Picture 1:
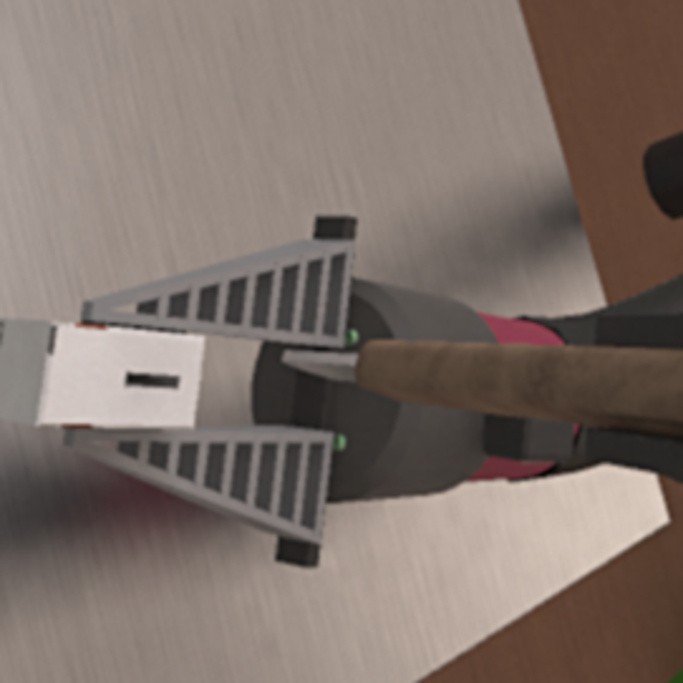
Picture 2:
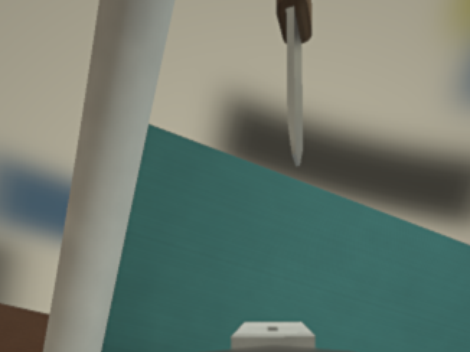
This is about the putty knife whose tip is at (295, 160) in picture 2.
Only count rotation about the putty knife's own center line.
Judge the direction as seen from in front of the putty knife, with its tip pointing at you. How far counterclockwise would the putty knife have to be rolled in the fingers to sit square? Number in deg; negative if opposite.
-15
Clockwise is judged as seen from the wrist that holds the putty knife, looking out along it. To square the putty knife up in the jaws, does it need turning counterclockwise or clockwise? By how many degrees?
Counterclockwise, 15°
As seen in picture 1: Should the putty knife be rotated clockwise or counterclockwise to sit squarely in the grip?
Counterclockwise
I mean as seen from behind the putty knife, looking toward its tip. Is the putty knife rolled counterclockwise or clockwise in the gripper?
Clockwise
